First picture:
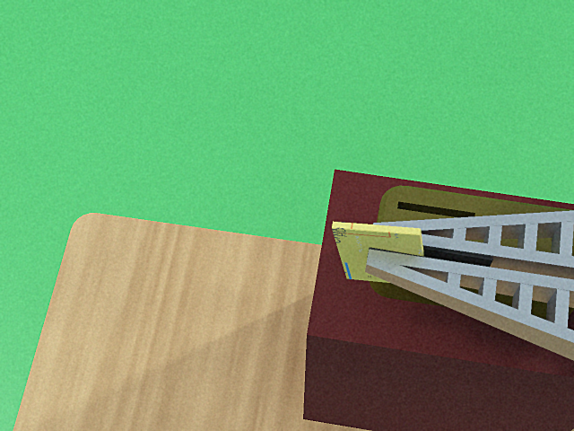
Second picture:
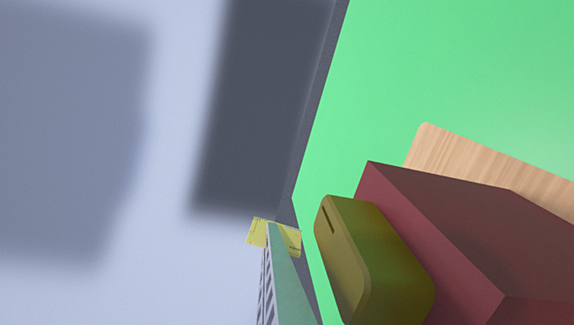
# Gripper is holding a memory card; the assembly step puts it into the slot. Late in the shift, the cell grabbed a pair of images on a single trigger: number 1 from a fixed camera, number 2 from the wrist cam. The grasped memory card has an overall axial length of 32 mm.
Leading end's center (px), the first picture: (386, 279)
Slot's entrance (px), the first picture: (436, 210)
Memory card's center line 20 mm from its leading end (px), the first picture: (380, 248)
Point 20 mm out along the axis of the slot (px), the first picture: (445, 180)
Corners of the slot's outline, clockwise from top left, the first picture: (398, 201), (475, 212), (474, 220), (397, 208)
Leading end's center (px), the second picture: (300, 243)
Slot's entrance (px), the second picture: (327, 218)
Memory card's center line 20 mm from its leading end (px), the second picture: (269, 234)
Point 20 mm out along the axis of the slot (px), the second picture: (291, 212)
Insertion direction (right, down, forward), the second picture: [0.96, 0.19, 0.21]
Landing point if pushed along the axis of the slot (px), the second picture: (308, 244)
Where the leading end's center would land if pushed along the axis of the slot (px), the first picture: (385, 285)
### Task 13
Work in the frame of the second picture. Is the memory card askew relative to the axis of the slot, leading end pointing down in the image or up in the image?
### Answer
Down
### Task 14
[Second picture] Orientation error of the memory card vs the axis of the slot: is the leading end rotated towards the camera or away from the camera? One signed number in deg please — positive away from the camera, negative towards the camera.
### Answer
-8
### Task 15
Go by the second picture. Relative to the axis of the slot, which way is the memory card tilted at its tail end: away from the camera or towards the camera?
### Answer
Away
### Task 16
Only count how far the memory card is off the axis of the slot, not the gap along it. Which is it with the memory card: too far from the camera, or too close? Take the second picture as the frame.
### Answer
Too far from the camera, 26.6 mm.
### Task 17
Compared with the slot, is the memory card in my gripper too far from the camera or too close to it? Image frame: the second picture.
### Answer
It's too far from the camera.
